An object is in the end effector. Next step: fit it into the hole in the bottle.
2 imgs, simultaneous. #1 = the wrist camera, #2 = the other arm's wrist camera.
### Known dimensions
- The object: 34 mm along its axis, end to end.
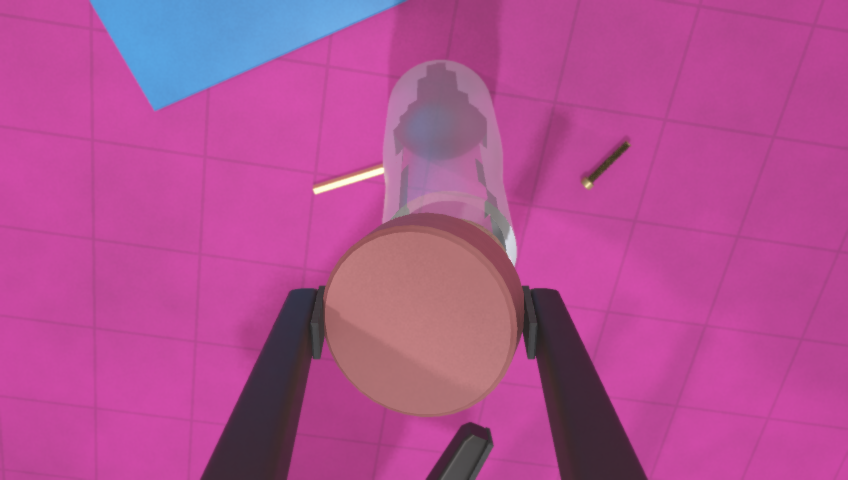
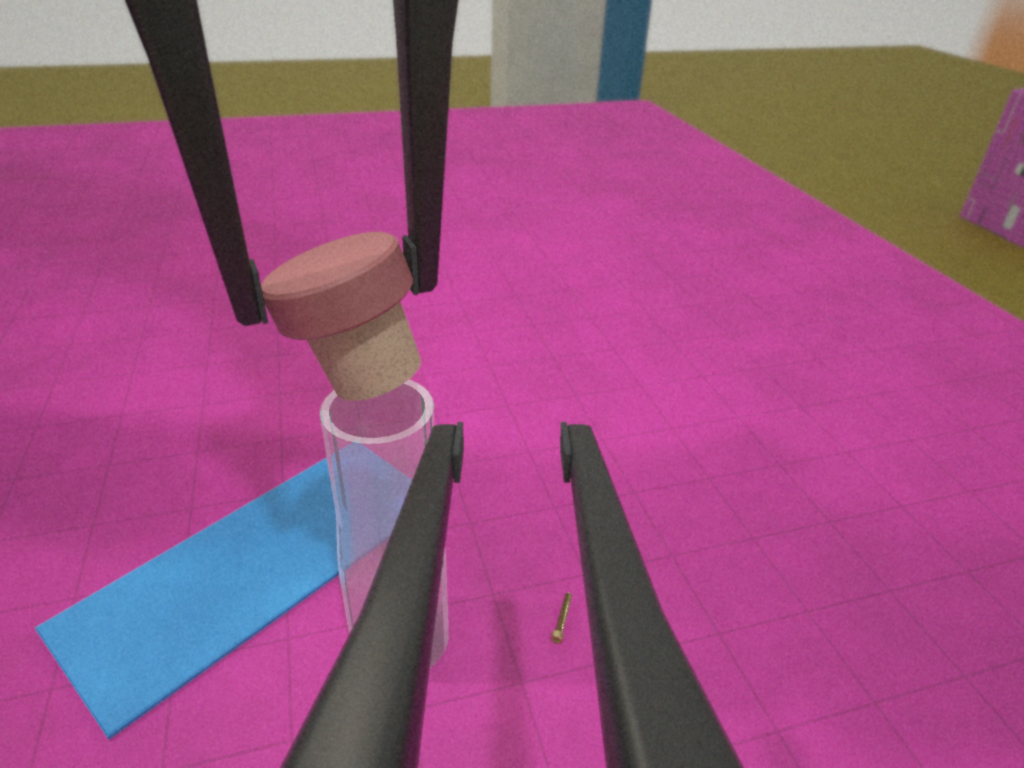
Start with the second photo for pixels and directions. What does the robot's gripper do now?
Swing the object's tail end 16.6° right and 8.5° towards the camera, pivoting on its leading end. Move the object 1 mm left and 1 mm towards the camera. Then guide it straight in.
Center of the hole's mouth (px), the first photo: (448, 254)
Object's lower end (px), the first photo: (455, 273)
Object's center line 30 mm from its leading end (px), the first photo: (420, 318)
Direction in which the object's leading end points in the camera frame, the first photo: [0.25, -0.24, 0.94]
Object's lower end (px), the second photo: (378, 374)
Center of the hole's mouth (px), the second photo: (377, 407)
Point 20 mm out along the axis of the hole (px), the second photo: (371, 347)
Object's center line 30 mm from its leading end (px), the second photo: (334, 275)
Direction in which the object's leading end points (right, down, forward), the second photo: [0.28, 0.82, 0.49]
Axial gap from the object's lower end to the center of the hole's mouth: 11 mm
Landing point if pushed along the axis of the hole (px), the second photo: (381, 405)
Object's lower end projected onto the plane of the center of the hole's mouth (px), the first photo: (453, 251)
